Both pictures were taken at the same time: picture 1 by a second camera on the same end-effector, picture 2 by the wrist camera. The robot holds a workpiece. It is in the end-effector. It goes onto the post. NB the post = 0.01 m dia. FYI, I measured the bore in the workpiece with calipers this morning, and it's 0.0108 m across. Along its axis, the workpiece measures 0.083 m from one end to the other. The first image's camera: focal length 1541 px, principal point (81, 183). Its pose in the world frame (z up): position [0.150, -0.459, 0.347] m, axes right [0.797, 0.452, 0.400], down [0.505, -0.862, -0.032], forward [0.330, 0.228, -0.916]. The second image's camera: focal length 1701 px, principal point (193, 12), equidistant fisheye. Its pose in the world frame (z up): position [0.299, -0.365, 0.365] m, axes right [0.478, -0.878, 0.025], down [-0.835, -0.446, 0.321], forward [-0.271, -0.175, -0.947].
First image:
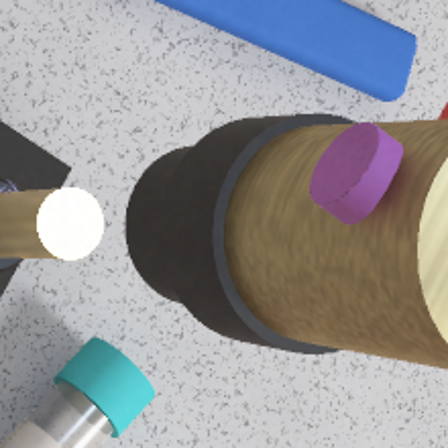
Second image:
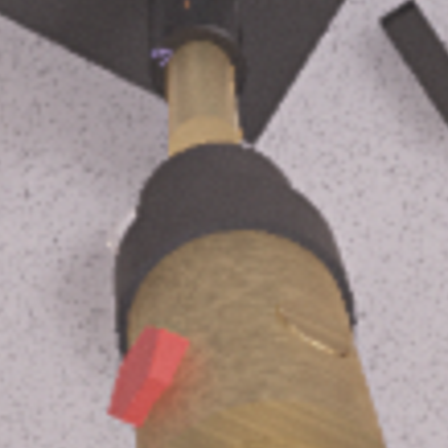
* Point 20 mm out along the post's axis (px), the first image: (133, 222)
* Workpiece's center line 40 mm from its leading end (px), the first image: (387, 238)
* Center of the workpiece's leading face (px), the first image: (195, 225)
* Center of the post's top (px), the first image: (70, 223)
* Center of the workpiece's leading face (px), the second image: (216, 215)
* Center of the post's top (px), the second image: (205, 149)
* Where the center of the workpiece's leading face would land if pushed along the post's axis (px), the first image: (97, 226)
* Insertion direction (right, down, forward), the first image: [-0.40, 0.03, 0.92]
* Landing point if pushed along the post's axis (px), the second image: (208, 122)
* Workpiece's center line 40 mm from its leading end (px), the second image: (248, 388)
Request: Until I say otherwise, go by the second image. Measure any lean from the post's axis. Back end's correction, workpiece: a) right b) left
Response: b
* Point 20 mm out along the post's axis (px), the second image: (210, 212)
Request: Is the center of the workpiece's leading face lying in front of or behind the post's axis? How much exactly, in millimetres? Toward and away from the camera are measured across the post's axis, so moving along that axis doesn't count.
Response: In front, 4 mm
